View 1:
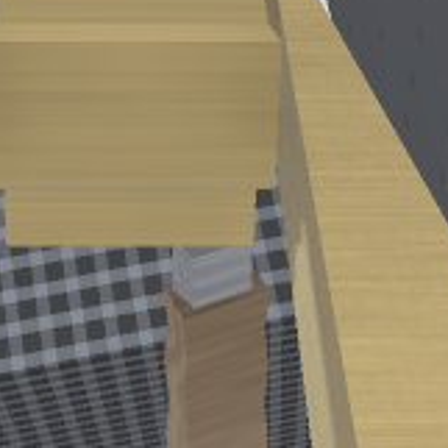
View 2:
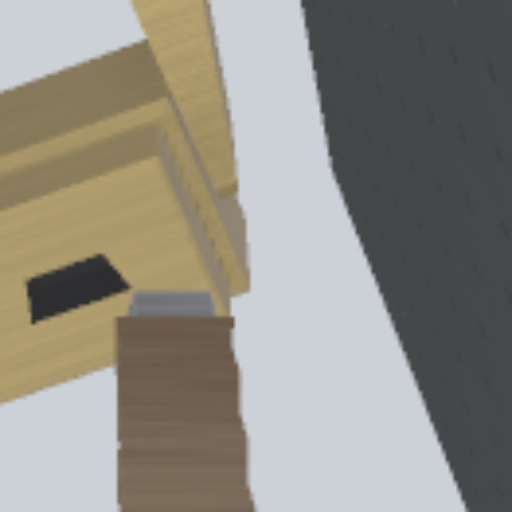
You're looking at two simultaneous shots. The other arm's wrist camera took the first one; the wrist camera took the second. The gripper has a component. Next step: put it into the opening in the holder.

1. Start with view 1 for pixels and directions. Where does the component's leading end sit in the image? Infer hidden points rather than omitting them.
(215, 239)
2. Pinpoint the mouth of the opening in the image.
(128, 184)
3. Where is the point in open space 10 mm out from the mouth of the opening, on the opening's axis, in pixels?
(127, 268)
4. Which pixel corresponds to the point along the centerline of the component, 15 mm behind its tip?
(216, 360)
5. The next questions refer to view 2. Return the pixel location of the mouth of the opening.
(72, 286)
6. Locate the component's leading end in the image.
(172, 307)
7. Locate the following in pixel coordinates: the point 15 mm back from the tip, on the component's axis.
(178, 401)
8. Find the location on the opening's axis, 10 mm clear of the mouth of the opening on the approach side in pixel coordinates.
(68, 345)
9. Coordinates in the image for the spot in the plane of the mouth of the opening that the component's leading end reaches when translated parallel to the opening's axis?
(171, 264)
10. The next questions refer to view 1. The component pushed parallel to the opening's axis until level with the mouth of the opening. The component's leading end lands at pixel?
(217, 176)
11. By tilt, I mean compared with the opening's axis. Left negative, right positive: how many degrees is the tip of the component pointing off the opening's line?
-1.6°
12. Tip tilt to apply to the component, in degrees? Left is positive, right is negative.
-1.6°
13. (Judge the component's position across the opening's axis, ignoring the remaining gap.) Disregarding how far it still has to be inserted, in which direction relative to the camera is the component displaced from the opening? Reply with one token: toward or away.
away
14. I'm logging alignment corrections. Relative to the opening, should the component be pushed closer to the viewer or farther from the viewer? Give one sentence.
It should be pushed closer to the viewer.
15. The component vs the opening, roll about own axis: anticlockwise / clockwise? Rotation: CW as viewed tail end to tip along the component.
Clockwise
